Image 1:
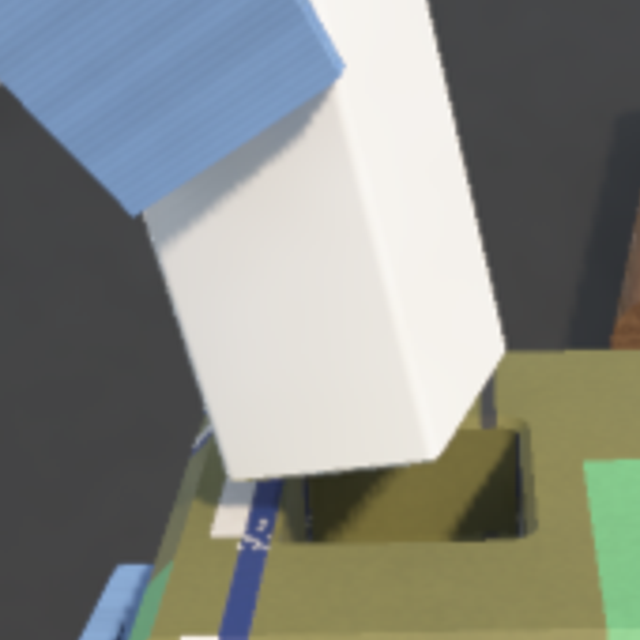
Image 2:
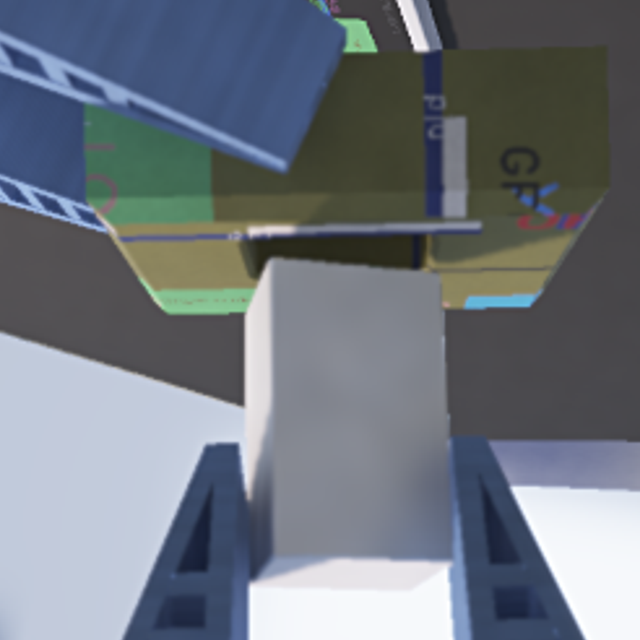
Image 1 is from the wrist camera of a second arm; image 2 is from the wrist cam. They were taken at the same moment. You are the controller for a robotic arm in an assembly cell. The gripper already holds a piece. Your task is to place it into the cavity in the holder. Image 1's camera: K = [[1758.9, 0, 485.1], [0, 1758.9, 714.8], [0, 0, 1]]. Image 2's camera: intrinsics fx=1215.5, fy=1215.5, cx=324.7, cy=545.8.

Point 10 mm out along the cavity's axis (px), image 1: (400, 336)
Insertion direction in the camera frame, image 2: [-0.02, -1.00, 0.04]
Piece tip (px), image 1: (373, 415)
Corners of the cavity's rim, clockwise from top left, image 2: (243, 239), (435, 235), (425, 276), (255, 279)
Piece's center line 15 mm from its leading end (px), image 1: (314, 199)
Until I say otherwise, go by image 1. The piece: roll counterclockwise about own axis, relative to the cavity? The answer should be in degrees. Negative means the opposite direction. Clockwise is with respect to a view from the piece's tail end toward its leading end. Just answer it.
-15
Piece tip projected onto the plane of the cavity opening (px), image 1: (376, 476)
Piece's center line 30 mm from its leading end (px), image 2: (347, 561)
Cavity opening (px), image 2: (340, 259)
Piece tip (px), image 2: (340, 294)
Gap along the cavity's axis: 4.5 mm
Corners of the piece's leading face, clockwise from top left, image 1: (318, 375), (508, 351), (438, 463), (226, 485)
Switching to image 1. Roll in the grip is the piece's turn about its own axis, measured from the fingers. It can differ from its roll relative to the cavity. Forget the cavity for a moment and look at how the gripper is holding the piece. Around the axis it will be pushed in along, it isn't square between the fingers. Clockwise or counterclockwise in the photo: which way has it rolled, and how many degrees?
clockwise, 15 degrees
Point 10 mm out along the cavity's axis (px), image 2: (341, 348)
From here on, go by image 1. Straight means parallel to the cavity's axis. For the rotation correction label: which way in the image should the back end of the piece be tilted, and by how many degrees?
Right, 12°
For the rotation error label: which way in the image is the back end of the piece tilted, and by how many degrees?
Left, 12°
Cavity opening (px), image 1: (406, 475)
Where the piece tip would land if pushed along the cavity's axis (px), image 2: (339, 254)
